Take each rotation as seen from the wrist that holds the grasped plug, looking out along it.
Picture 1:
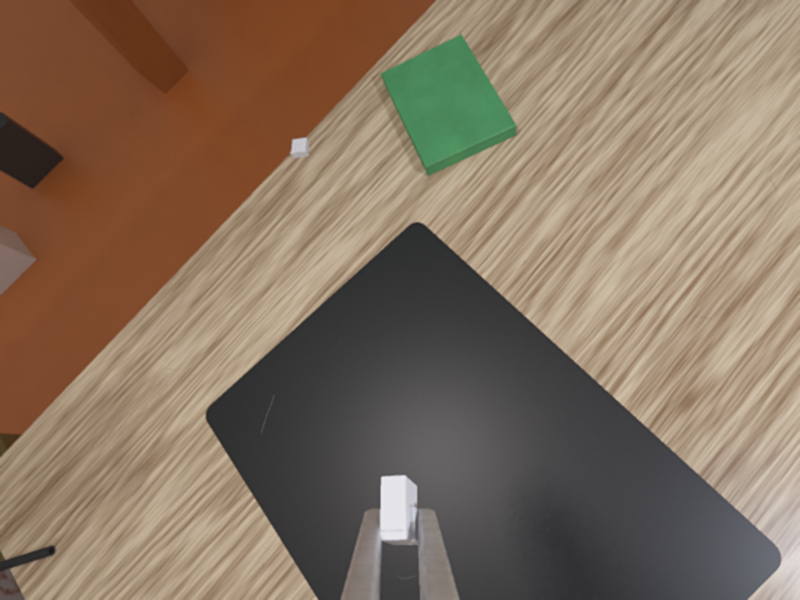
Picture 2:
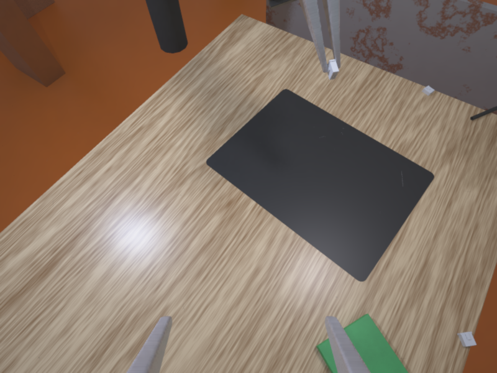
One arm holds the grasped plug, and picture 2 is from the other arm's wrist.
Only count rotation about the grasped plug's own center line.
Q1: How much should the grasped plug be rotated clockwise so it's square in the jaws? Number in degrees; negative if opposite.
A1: 14.2

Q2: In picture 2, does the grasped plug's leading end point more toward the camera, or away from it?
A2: Toward

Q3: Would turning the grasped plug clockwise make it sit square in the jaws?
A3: Yes
